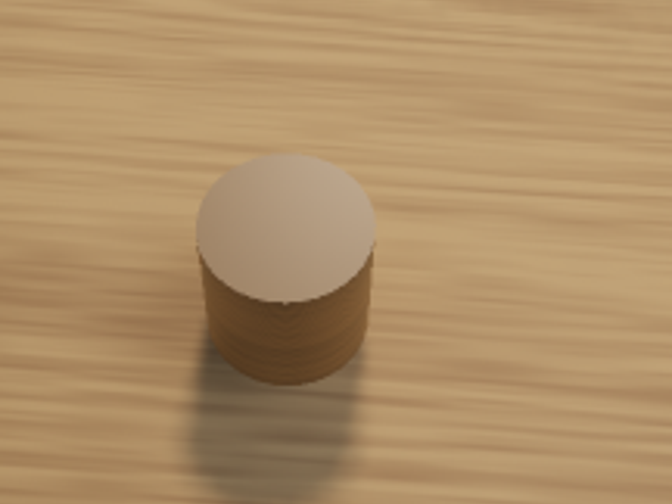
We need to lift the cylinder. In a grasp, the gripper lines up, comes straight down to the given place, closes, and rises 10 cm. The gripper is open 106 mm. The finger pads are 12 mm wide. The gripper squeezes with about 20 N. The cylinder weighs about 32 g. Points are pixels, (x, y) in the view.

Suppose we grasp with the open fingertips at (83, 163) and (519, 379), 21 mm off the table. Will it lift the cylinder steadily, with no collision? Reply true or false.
true
